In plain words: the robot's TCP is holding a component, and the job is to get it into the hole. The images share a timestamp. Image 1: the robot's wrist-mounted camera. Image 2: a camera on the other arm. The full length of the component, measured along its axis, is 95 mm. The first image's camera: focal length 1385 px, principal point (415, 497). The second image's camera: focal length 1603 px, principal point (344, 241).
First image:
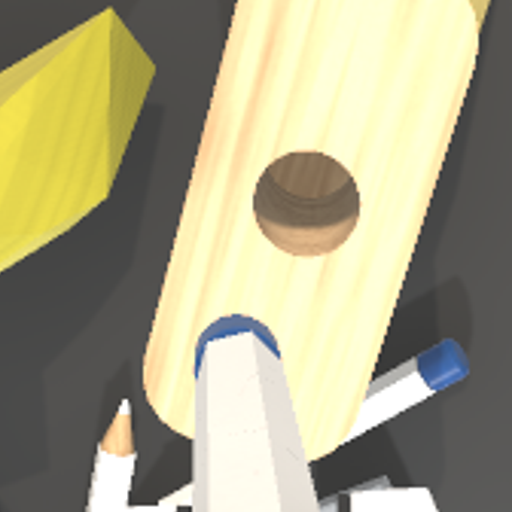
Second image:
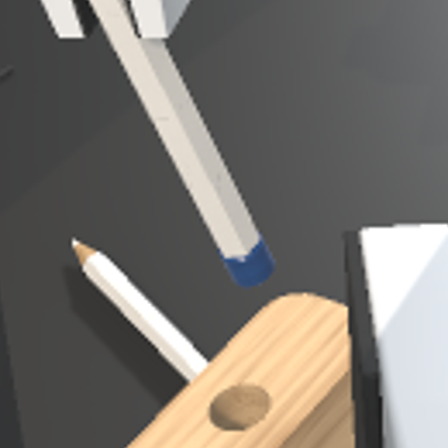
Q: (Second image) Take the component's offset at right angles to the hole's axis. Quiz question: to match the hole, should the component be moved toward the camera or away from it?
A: Toward it
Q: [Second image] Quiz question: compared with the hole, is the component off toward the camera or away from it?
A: Away from it
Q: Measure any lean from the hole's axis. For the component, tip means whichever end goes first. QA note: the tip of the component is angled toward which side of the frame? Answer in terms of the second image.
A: Right
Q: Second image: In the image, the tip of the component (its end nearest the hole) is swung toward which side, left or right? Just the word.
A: right
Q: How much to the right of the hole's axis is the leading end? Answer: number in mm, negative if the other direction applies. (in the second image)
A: 11.1
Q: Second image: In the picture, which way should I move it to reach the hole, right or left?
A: left
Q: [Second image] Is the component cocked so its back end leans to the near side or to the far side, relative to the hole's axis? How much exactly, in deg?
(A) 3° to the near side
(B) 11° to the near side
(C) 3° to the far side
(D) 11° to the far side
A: A
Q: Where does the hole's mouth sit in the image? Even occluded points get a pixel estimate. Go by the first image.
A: (306, 204)
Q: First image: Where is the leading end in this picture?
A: (237, 354)
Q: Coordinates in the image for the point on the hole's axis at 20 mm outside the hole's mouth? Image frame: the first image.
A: (304, 245)
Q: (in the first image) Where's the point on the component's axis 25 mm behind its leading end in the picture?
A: (243, 410)
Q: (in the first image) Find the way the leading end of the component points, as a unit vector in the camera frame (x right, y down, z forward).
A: [-0.14, -0.31, 0.94]
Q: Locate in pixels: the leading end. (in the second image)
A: (254, 272)
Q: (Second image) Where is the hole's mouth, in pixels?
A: (239, 407)
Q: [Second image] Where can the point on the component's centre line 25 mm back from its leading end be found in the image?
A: (211, 187)
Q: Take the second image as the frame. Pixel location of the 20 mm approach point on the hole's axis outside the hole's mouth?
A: (218, 340)
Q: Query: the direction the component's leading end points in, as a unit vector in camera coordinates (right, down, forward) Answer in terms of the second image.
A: [0.30, 0.67, 0.68]
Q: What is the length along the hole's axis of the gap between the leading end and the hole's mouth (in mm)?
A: 31.3
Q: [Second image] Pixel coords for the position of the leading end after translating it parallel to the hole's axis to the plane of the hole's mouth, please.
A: (285, 380)
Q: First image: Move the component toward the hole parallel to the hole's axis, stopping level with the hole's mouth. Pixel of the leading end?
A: (251, 274)
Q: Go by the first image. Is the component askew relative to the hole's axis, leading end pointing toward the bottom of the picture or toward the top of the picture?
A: down
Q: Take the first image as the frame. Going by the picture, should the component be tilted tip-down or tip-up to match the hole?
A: tip-up
